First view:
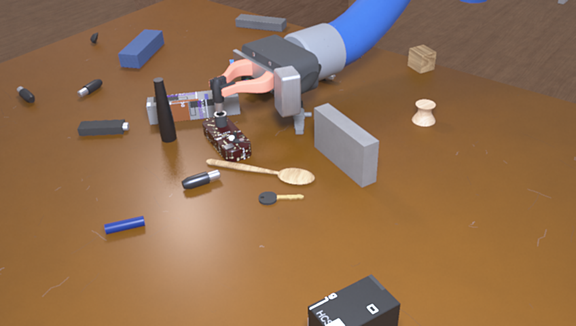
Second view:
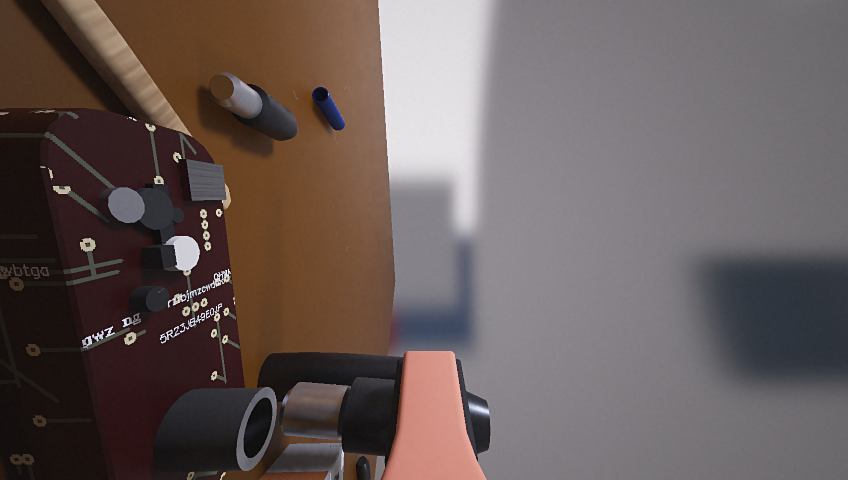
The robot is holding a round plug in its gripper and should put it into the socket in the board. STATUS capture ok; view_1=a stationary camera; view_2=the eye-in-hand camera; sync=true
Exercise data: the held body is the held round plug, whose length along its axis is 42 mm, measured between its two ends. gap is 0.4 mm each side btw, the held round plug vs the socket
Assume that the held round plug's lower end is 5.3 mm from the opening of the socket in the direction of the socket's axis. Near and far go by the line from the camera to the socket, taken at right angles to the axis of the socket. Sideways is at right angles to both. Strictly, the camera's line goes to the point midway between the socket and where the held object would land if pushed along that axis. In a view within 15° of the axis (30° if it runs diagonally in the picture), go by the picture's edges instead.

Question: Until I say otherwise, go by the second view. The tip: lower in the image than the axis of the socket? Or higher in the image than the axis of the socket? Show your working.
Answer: Tip at (288,406), socket at (258,426)
Gap along the axis ≈ 5.3 mm
Pushed straight in, it lands at (262,407)
Its miss has a component of 19.4 px toward the top of the picture
Scale that way ≈ 5.69 px/mm
Offset = 19.4 / 5.69 = 3.4 mm
Answer: Higher
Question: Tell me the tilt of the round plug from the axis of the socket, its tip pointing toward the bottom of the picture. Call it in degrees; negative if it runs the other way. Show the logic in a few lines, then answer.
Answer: Tip at (288,406)
30 mm back along its center line: (427,419)
If it were straight, that would be at (427,404)
The difference has a component of 14.7 px toward the bottom of the picture
At about 5.44 px/mm, that's 14.7 / 5.44 = 2.7 mm
Its tail end leans asin(2.7 / 30) = 5° that way, so its tip points toward the top of the picture
Answer: -5
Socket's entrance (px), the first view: (220,113)
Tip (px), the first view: (219,111)
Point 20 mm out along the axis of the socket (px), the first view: (218,99)
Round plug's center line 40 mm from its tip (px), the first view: (217,80)
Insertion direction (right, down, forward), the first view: [0.03, 0.81, 0.59]
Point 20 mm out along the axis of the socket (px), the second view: (355,424)
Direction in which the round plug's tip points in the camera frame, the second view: [-1.00, -0.06, 0.04]
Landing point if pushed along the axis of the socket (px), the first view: (219,115)
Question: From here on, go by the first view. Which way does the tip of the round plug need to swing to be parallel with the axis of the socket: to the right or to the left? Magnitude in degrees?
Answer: Right, 3 degrees
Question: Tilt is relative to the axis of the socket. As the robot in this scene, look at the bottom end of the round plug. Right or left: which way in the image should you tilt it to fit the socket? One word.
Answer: right
